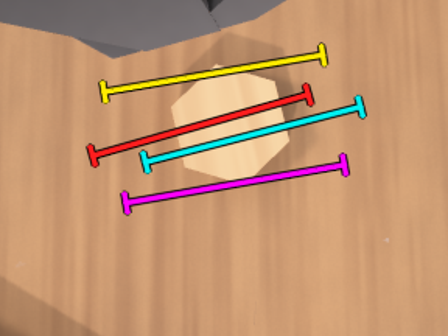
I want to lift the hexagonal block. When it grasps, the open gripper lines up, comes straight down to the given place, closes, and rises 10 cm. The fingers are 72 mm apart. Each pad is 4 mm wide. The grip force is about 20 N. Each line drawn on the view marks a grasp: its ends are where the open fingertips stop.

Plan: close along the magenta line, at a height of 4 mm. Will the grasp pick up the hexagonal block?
No.
